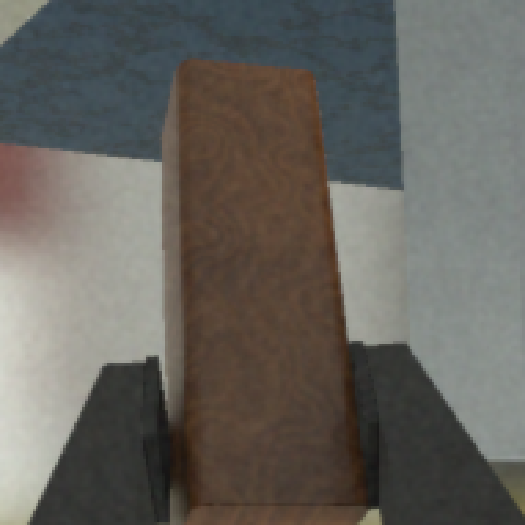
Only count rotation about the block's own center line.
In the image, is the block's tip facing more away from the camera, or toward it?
Away

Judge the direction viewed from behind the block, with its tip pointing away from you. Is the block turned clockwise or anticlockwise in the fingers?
Clockwise
